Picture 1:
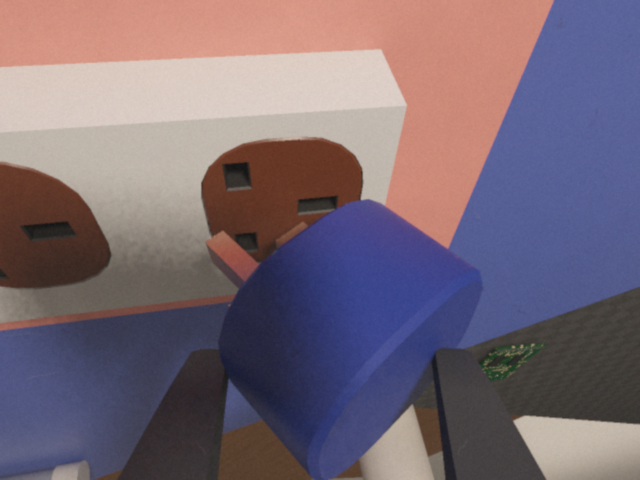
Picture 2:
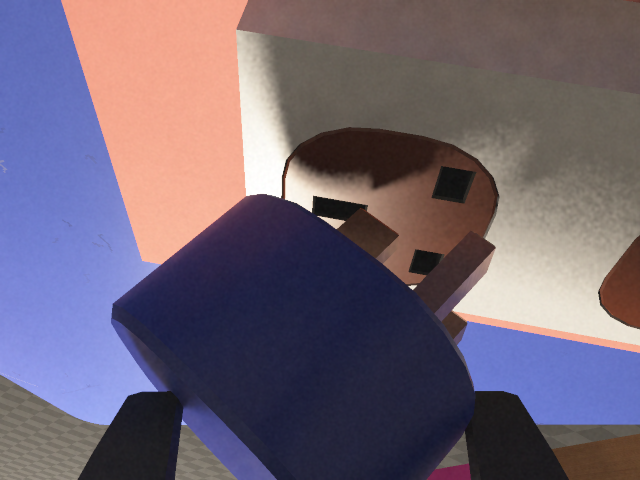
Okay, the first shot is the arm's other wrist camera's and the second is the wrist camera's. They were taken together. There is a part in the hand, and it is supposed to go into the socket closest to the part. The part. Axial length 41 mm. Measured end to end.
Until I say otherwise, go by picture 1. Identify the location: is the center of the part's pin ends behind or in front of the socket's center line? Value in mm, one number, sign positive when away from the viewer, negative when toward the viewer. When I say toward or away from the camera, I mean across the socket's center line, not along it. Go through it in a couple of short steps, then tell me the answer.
Picture 1: leading end at [262, 253], socket at [284, 208]
Picture 2: leading end at [417, 253], socket at [382, 217]
Let g be the gap along the axis, d the offset away from picture 1's camera, and s the offset to the right in picture 1
s ≈ -6.2 mm
In picture 1 it looks 9.0 mm out along the axis: 0.74 g + 0.67 d + 0.03 s = 9.0
In picture 2 it looks 4.7 mm out along the axis: 0.78 g - 0.62 d + 0.01 s = 4.7
Solving: g = 9.1 mm, d = 3.7 mm
=> 3.7
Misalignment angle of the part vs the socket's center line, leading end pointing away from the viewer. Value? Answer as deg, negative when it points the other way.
3
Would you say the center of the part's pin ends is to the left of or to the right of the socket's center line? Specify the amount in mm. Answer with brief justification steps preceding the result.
Leading end at [262, 253], socket at [284, 208]
Gap along the axis ≈ 9.0 mm
Pushed straight in, it lands at [259, 222]
Its miss has a component of 27.4 px to the left
Scale that way ≈ 4.4 px/mm
Offset = 27.4 / 4.4 = 6.2 mm
=> left, 6.2 mm
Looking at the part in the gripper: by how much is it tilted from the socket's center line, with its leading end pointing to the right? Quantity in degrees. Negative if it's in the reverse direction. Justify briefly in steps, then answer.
Leading end at [262, 253]
30 mm back along its center line: [361, 343]
If it were straight, that would be at [278, 386]
The difference has a component of 88.6 px to the right
At about 5.42 px/mm, that's 88.6 / 5.42 = 16.3 mm
Its back end leans asin(16.3 / 30) = 33° that way, so its leading end points to the left
=> -33
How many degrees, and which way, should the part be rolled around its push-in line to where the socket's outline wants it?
4° clockwise.
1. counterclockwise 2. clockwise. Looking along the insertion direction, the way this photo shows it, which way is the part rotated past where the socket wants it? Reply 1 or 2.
1
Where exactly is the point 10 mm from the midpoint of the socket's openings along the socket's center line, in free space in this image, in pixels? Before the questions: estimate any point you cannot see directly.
[290, 243]
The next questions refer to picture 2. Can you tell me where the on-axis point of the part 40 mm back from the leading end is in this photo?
[227, 442]
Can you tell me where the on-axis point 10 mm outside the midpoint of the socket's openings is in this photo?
[375, 266]
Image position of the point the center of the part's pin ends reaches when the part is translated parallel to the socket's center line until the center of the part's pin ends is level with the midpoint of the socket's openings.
[422, 209]
